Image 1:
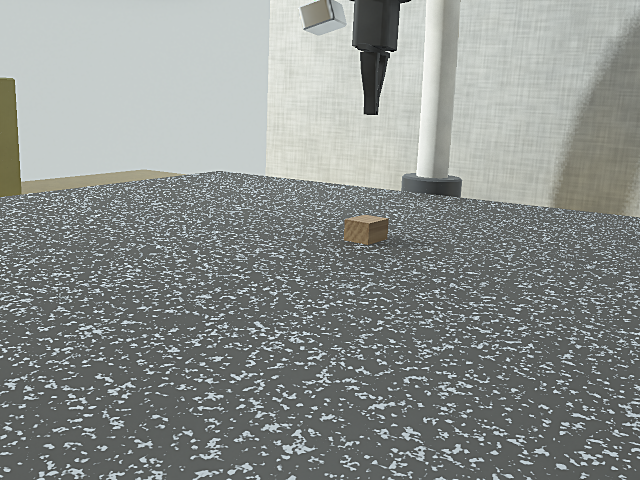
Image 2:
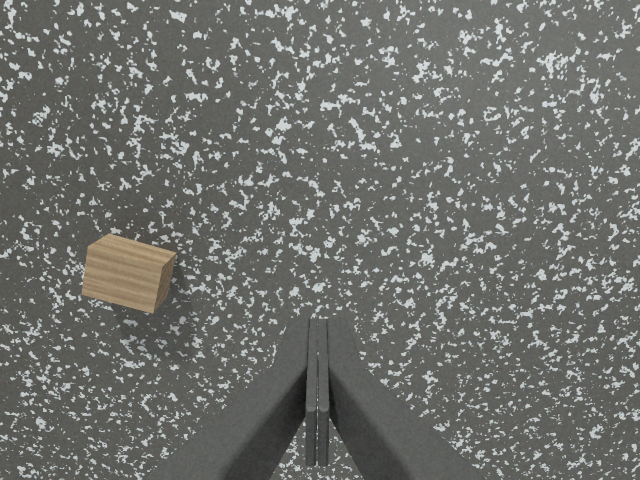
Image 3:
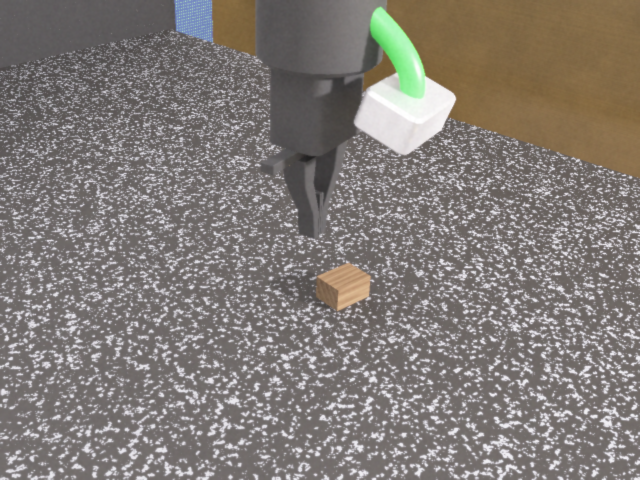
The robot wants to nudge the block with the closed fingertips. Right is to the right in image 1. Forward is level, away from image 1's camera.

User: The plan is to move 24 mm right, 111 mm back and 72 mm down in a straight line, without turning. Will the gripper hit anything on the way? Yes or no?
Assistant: No
